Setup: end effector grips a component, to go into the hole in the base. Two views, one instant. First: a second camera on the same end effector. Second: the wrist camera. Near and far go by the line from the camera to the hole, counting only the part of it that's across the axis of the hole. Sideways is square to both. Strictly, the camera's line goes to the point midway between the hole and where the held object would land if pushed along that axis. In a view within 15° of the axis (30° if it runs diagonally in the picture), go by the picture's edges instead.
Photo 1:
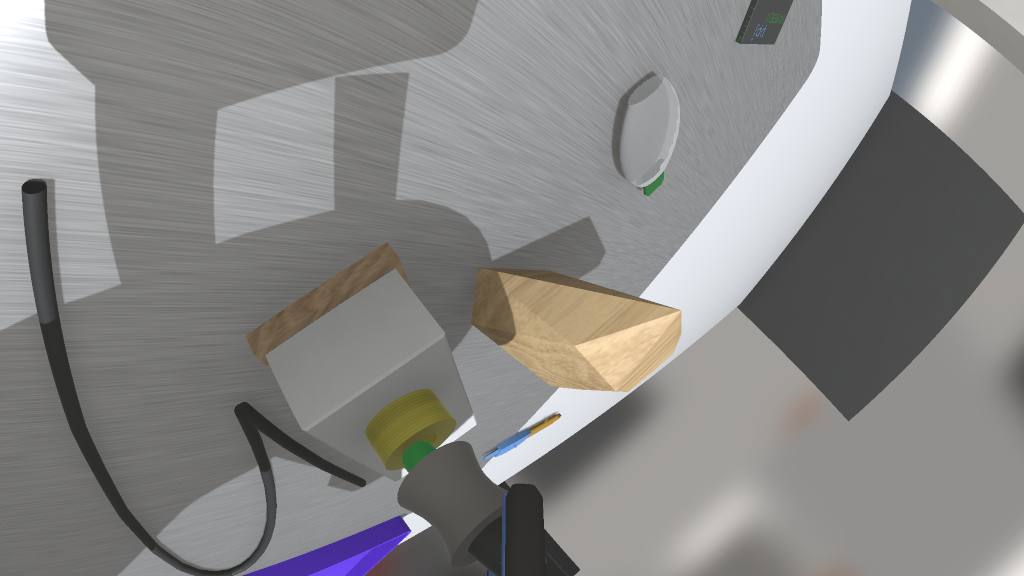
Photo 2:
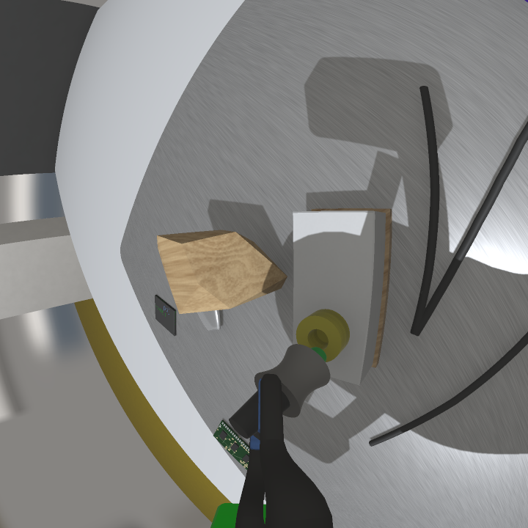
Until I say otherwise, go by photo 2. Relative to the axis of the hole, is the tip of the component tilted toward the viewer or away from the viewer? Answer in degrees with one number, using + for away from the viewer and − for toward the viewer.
-14
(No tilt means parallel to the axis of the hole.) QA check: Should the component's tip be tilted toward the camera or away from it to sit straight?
The tip should be tilted 14° away from the camera.
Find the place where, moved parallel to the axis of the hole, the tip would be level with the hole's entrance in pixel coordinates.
(321,352)
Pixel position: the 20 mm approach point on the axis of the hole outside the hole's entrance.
(283,367)
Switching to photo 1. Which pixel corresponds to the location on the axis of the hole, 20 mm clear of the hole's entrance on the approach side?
(483,527)
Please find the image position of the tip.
(415,452)
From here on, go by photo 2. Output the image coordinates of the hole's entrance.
(317,339)
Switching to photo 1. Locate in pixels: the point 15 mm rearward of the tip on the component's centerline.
(466,508)
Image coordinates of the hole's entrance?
(421,445)
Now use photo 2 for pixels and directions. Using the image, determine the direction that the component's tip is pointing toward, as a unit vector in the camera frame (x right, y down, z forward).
[0.68, -0.35, 0.64]
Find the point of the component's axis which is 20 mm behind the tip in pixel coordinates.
(278,393)
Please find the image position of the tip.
(318,354)
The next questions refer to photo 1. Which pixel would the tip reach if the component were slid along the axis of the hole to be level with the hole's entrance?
(410,445)
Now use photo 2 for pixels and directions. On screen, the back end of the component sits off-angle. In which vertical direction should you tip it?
Up
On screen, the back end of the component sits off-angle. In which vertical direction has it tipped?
Down
